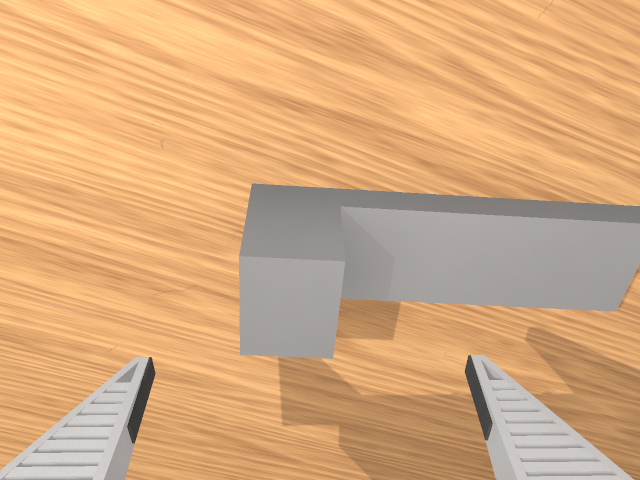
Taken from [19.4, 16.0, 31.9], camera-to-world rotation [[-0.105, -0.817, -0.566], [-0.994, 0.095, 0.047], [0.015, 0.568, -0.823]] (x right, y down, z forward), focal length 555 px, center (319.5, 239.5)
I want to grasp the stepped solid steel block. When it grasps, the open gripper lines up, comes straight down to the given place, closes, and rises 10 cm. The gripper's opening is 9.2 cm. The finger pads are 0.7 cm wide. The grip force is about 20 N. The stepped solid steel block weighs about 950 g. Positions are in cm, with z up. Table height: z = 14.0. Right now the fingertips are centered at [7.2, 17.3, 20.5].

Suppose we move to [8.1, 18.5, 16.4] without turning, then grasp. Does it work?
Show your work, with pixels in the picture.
Open fingertips: [139, 259] and [405, 258]
Their height above the table: 2.4 cm
Way in: clear.
The fingers overlap it by 2.1 cm from their tips.
Width at the pads: 3.1 cm
Once gripped, the pads press on it head-on.
Weight: about 950 g
Center of mass: [393, 260], 3.9 cm horizontally from the middle of where it's gripped
The pads can hold that.
Answer: Yes
